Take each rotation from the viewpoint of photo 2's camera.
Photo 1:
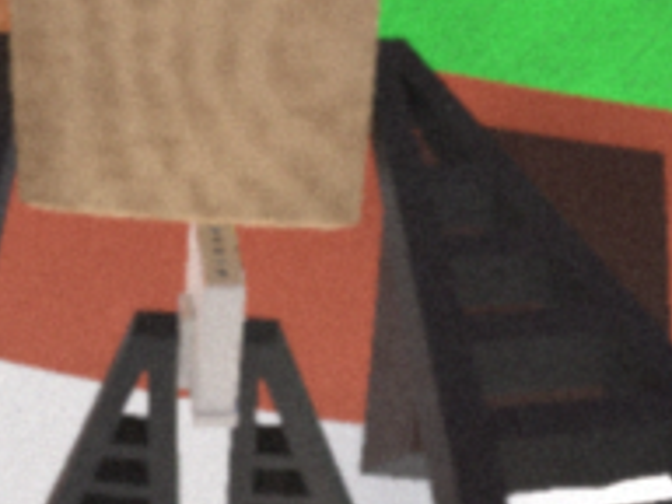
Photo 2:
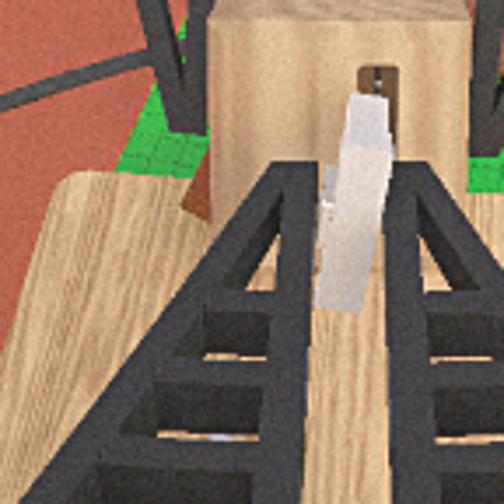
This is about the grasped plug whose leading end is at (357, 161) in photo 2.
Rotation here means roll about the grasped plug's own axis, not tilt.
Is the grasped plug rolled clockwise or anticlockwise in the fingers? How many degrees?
Clockwise, 10 degrees
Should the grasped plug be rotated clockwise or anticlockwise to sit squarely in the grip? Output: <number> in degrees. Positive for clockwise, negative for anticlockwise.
-10
